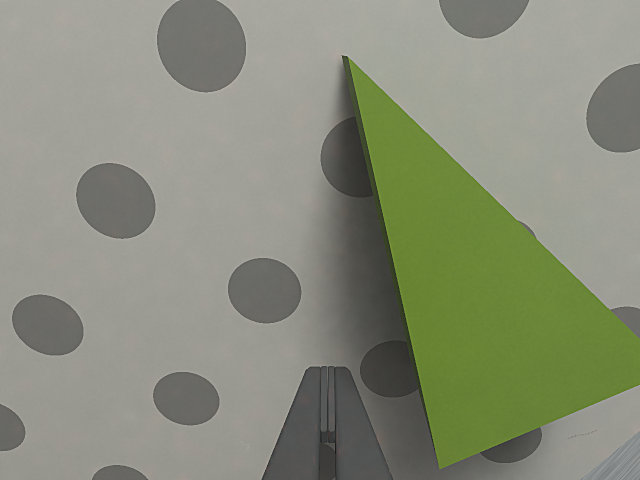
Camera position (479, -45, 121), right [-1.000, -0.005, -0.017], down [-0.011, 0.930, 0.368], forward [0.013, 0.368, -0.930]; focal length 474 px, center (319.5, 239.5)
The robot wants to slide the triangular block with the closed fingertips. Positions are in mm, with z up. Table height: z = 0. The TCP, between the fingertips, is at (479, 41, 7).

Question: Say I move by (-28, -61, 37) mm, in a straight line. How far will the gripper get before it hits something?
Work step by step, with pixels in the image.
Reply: Path of the gripper's tip: (327, 371) to (495, 213)
Height above the table: 7 mm to 44 mm
After 25 mm, a finger hits the triangular block at (423, 392).
Answer: About 25 mm
